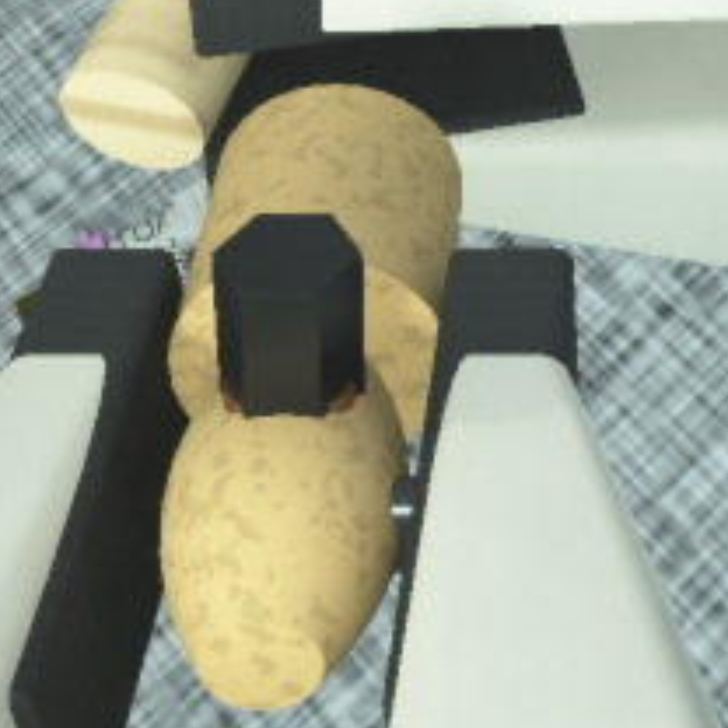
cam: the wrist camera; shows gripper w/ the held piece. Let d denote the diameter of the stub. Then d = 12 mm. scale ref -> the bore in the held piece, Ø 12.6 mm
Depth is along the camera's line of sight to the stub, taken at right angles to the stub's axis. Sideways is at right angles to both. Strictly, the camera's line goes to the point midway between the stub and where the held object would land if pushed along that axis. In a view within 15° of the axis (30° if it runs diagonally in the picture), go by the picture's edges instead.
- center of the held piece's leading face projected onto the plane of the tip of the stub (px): [356, 148]
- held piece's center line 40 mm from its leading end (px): [269, 617]
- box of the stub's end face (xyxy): [60, 70, 203, 169]
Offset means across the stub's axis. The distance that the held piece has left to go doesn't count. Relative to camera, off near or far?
Near
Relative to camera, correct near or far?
Far
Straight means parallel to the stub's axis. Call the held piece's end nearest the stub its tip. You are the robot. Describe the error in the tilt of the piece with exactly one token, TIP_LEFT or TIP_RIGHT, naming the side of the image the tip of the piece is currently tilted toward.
TIP_LEFT
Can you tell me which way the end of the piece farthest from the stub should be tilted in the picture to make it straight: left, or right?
Left
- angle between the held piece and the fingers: 7 degrees
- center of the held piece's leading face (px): [341, 183]
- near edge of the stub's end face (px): [148, 81]
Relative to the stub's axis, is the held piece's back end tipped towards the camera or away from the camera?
towards
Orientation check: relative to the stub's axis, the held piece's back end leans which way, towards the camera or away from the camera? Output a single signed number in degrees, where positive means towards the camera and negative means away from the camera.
+21
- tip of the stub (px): [132, 121]
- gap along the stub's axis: 0.35 cm
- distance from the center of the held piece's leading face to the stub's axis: 1.89 cm
